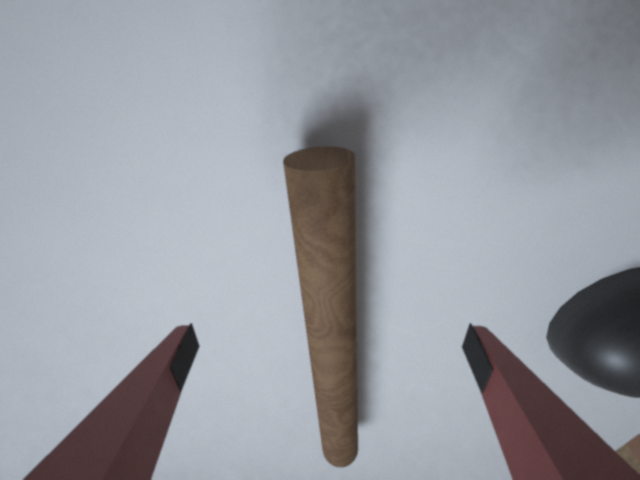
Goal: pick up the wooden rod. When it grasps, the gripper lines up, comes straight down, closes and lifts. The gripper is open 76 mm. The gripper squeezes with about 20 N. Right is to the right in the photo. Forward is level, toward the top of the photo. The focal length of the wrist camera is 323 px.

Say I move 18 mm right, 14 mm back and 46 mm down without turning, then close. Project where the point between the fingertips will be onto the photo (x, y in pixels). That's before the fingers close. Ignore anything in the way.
(370, 273)

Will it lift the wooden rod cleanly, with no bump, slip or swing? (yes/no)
yes
